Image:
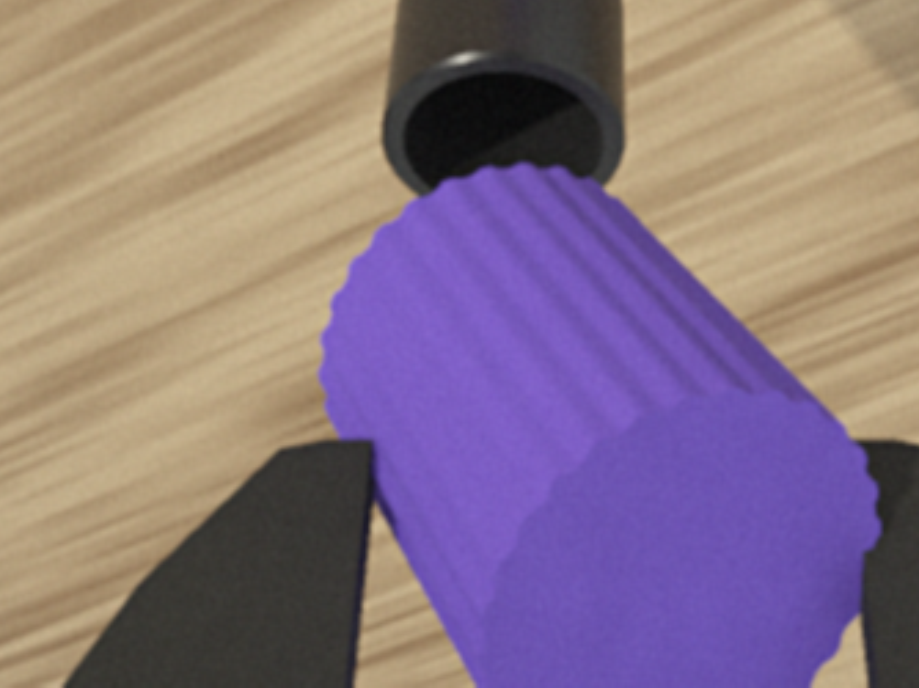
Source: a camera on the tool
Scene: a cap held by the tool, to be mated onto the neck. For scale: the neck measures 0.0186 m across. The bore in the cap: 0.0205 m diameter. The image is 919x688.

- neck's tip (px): (503,143)
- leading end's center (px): (493,330)
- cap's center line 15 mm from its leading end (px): (580,446)
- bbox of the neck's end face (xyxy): [380, 54, 625, 226]
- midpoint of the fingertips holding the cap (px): (610,454)
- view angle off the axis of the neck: 46°

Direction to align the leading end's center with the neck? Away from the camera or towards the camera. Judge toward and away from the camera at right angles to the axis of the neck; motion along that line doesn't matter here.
towards

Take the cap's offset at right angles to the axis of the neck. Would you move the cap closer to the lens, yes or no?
Yes

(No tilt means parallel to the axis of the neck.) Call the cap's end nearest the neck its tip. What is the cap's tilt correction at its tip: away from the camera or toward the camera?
The tip needs 22° toward the camera.

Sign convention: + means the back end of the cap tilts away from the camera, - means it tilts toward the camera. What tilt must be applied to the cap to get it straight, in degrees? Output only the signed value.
+22

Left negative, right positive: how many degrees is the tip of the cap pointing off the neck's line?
-23°

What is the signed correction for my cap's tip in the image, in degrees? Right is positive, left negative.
23°
